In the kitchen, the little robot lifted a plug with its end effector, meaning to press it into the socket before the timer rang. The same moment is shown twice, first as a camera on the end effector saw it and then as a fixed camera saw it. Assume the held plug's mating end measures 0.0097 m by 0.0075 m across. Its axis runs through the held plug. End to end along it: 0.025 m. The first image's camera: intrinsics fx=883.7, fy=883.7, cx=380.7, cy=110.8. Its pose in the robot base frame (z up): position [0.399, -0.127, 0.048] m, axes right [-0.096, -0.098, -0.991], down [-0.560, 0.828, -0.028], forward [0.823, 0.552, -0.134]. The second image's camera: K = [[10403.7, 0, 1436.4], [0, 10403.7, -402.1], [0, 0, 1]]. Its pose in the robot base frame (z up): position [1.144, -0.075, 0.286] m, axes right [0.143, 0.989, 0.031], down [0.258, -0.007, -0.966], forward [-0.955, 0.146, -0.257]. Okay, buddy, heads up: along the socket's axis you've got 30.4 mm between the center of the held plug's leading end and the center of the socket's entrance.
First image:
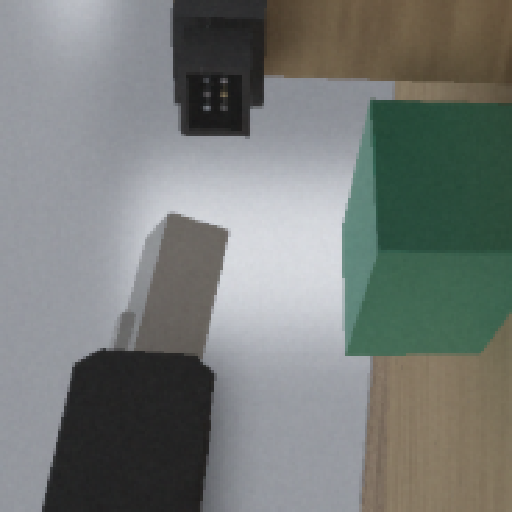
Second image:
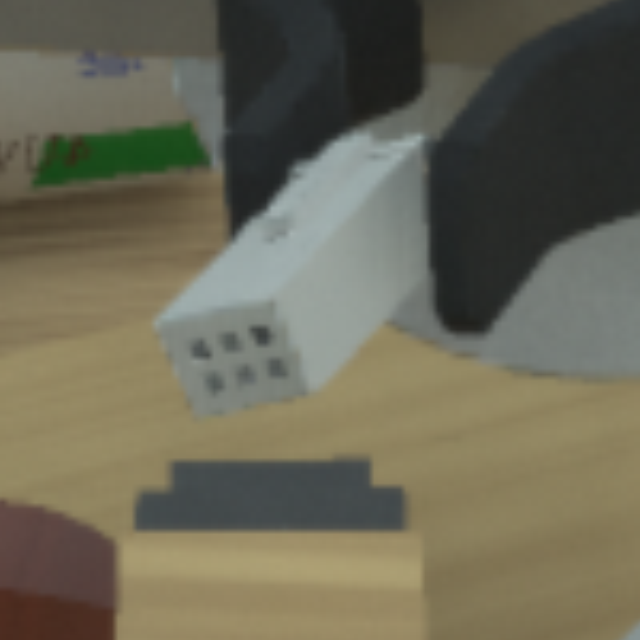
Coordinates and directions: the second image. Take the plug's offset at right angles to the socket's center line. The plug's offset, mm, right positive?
-2 mm

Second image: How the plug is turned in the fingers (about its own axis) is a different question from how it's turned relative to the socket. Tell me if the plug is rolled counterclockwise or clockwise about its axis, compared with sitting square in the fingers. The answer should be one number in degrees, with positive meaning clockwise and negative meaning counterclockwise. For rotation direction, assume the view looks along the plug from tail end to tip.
19

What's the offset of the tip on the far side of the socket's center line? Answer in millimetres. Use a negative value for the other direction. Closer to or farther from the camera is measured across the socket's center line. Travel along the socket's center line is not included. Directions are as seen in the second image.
-1

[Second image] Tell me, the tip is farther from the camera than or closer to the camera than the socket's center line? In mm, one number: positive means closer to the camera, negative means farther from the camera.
1

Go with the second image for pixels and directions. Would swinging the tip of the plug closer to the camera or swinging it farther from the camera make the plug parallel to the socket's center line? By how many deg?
10° closer

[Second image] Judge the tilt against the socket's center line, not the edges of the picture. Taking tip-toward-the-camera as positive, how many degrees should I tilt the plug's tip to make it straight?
10 degrees

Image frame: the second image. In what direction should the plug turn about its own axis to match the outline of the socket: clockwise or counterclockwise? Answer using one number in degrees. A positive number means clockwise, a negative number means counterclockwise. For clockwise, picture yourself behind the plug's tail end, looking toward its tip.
-23
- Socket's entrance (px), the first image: [214, 102]
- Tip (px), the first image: [187, 231]
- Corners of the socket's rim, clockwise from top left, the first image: [186, 73], [242, 75], [241, 130], [188, 129]
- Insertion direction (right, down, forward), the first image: [-0.09, -0.59, 0.80]
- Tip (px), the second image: [233, 360]
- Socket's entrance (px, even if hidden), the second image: [270, 537]
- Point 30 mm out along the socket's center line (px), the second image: [270, 382]
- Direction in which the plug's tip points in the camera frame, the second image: [-0.32, 0.38, -0.87]
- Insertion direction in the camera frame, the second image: [0.11, 0.26, -0.96]
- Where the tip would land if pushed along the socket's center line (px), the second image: [231, 516]
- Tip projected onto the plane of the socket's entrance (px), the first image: [204, 88]
